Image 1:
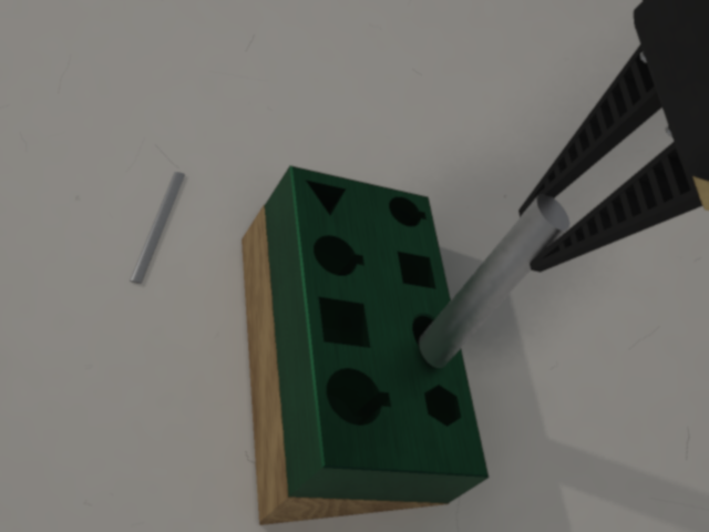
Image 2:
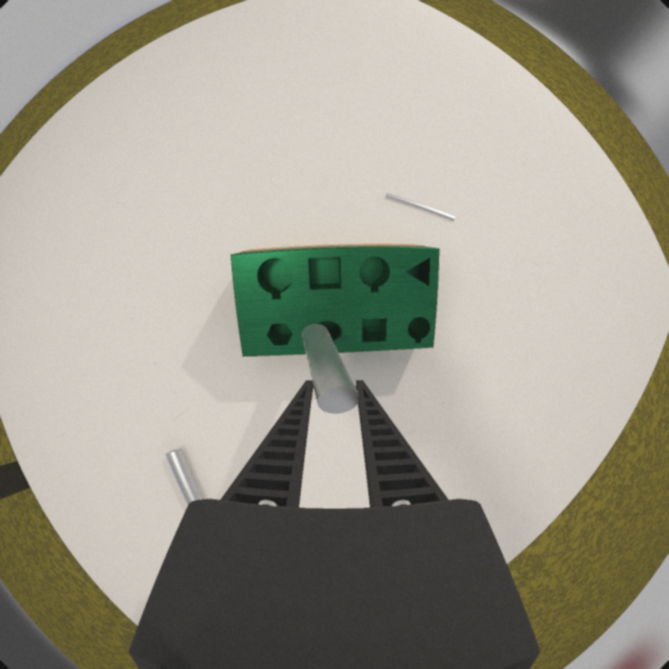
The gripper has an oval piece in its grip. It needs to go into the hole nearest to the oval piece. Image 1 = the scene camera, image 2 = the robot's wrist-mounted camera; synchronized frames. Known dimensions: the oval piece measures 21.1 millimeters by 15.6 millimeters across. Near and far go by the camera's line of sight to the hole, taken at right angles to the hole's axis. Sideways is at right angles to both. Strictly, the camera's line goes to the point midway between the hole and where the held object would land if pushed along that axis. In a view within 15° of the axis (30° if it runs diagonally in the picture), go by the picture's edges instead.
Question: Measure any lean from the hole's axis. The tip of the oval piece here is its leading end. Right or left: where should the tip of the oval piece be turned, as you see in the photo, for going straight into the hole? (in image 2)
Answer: right

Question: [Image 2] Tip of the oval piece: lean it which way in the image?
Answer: Right

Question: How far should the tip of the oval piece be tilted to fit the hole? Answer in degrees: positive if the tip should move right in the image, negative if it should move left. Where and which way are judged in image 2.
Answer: +7°

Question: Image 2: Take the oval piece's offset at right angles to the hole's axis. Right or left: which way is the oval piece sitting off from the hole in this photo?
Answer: left

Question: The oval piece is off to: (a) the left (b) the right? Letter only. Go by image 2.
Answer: a
